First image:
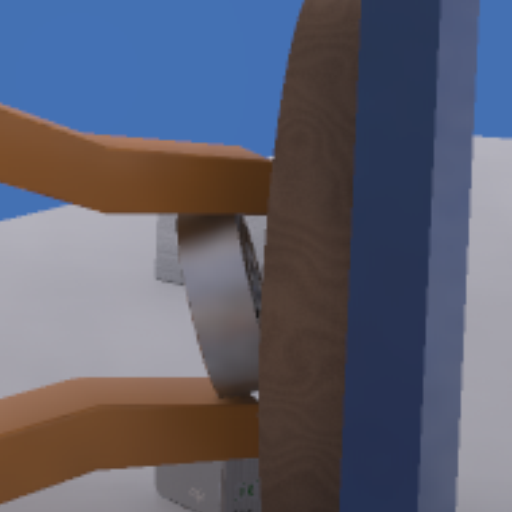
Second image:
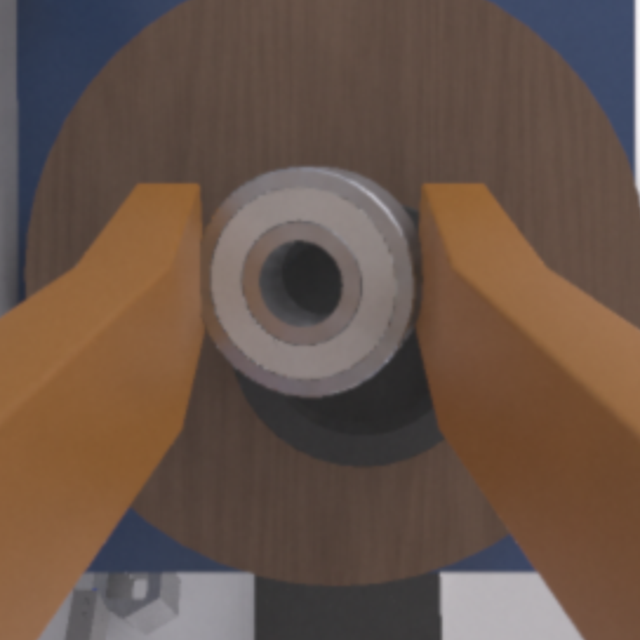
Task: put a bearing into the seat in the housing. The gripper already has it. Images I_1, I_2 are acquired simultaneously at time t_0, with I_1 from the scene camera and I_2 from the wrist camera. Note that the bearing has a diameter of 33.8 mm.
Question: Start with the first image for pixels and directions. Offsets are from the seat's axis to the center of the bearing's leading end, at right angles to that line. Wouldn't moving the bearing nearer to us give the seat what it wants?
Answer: Yes
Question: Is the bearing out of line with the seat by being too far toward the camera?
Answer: No
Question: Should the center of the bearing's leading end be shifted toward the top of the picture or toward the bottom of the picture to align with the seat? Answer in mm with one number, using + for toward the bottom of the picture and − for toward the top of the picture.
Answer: -5.4
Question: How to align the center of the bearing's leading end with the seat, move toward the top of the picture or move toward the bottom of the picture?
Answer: Up
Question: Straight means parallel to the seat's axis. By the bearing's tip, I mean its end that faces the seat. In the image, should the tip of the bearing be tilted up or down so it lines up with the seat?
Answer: down
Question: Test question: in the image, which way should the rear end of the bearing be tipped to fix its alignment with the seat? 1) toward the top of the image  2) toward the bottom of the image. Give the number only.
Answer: 1
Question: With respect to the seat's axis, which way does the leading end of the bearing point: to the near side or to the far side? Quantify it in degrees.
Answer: Far side, 3°
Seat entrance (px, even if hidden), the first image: (289,264)
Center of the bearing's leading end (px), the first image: (258,293)
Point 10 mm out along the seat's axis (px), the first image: (232,260)
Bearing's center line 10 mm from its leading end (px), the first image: (204,305)
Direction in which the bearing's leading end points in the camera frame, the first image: [0.96, -0.24, -0.13]
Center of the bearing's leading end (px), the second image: (320,274)
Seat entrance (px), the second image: (363,333)
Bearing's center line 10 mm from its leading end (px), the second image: (302,283)
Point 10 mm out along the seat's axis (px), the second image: (366,339)
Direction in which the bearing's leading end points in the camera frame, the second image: [0.28, -0.11, 0.95]
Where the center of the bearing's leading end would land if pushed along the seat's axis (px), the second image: (320,272)
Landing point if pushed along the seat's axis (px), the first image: (295,295)
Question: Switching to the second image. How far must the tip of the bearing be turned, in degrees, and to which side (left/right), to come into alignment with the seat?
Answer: 16 degrees, left
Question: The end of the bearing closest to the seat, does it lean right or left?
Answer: It leans right.
